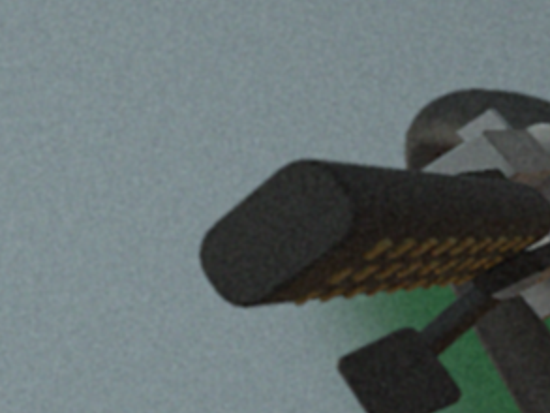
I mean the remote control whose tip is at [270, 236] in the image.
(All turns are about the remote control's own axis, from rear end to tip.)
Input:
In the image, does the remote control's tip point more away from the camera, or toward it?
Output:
toward
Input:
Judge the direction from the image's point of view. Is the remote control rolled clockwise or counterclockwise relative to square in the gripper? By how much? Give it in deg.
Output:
counterclockwise, 3.3°
